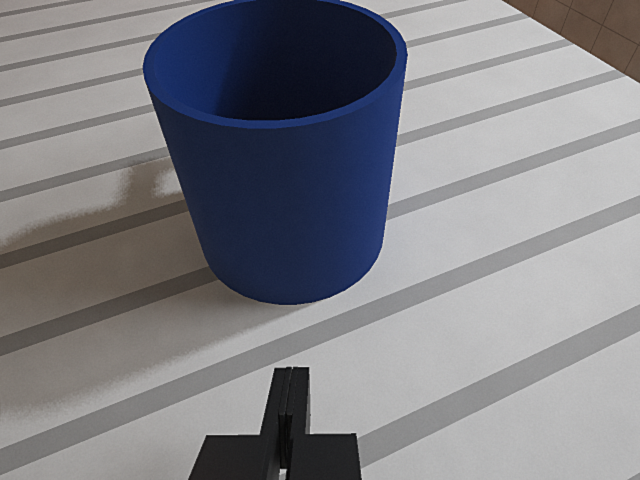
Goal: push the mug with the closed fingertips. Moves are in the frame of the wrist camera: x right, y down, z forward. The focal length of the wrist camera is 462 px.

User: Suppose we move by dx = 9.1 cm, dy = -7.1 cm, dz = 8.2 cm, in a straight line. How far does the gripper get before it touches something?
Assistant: All the way
